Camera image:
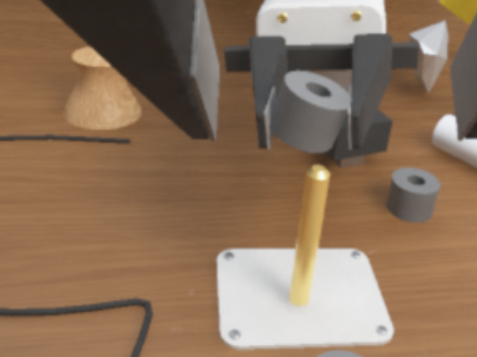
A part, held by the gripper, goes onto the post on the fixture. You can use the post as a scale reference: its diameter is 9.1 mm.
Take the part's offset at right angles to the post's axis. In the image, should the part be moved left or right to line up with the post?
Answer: Right
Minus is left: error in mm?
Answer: -8.8 mm
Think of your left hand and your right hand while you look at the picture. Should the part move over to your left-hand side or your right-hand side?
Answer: It should move over to the right-hand side.
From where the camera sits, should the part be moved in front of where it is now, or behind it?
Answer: in front
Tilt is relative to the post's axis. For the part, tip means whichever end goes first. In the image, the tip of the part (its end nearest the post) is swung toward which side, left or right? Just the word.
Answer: left
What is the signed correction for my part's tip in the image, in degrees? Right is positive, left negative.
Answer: 14°
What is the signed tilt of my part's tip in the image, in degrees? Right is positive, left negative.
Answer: -14°
